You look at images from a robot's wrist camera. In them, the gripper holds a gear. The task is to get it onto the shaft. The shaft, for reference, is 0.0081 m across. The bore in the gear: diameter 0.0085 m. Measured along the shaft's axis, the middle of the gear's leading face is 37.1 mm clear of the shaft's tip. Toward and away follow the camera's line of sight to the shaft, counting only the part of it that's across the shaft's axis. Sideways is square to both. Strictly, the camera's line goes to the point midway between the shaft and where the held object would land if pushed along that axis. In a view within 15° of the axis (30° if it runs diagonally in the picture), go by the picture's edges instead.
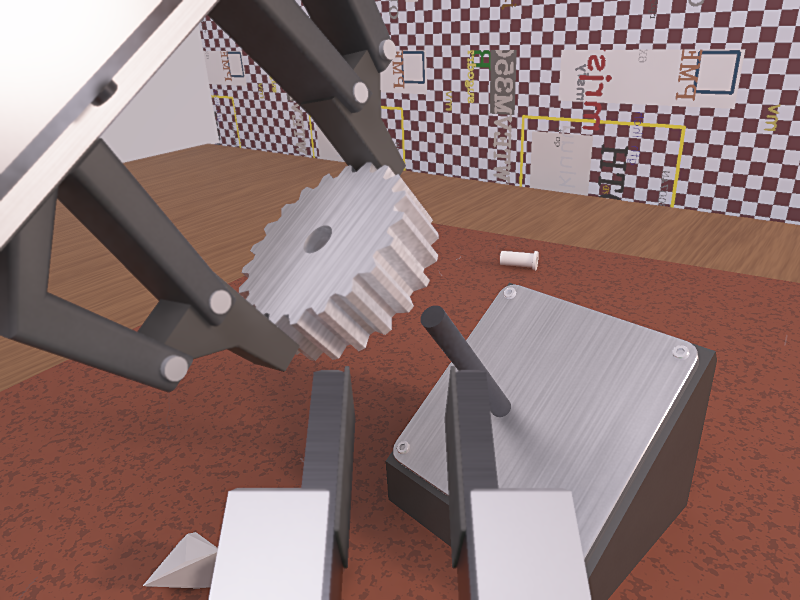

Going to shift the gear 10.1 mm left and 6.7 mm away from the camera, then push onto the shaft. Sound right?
Not yet. That move goes the wrong way. Swing the gear's tail end 4° right and 4° toward the camera, pivoting on its leading end. Move the gear 10.1 mm right and 6.7 mm away from the camera. Then slide it straight on.
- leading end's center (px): (354, 276)
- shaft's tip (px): (432, 316)
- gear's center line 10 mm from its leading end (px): (331, 253)
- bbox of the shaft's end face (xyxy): [420, 305, 444, 327]
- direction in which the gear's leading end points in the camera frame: [0.52, 0.56, 0.65]
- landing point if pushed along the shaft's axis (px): (416, 350)
